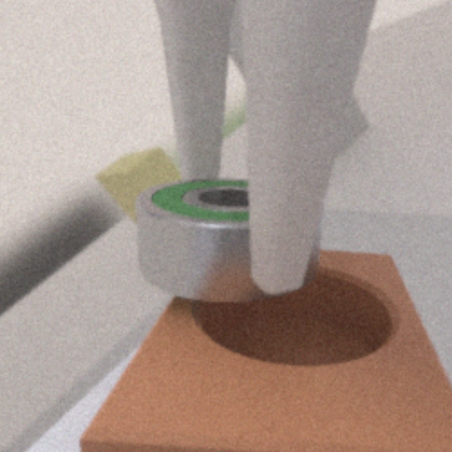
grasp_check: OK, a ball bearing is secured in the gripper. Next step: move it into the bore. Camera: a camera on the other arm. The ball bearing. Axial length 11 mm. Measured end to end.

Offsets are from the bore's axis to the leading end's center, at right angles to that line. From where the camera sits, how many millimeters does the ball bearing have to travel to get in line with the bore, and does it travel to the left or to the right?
11 mm, to the right
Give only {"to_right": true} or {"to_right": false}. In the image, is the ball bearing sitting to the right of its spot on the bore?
{"to_right": false}
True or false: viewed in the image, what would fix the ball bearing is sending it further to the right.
True
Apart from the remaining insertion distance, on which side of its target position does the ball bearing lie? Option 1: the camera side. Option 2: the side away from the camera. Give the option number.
2
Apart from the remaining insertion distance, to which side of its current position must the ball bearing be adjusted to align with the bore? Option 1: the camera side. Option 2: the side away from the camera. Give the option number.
1
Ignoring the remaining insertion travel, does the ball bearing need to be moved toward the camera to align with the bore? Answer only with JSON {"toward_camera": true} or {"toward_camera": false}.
{"toward_camera": true}
